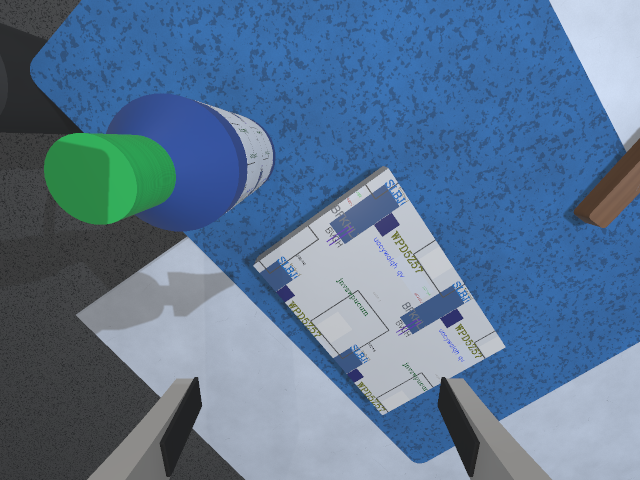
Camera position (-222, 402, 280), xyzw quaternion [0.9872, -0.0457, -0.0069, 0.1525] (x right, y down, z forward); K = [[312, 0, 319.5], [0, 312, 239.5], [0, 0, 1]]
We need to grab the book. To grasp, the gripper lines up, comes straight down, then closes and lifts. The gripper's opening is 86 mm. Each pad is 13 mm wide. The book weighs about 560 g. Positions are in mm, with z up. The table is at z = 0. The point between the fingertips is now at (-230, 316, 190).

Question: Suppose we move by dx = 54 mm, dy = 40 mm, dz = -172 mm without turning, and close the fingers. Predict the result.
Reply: It slips out as the fingers close.
